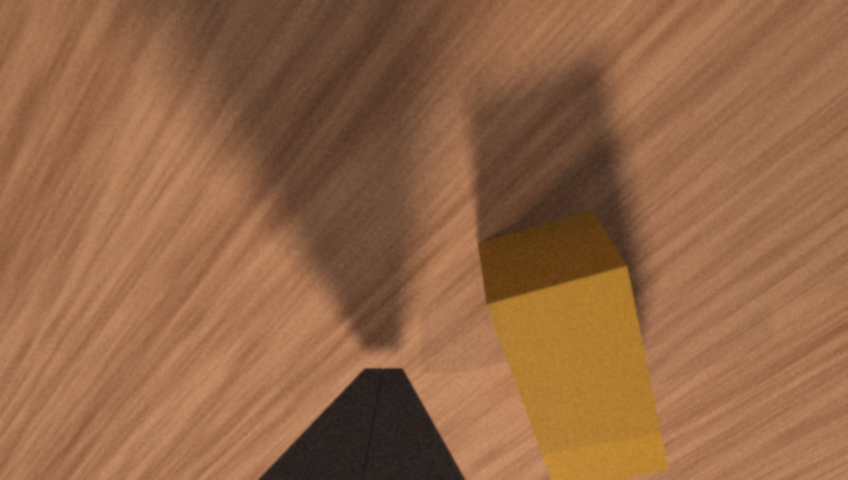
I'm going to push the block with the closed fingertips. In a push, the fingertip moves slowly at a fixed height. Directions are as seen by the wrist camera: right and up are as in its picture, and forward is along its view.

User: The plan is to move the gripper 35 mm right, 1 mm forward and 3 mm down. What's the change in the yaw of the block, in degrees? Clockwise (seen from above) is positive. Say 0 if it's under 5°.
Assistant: -35

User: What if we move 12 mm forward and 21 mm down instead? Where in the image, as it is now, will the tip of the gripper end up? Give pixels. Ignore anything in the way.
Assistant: (390, 474)

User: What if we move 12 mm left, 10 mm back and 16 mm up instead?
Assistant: (310, 320)

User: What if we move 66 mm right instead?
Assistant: (734, 393)
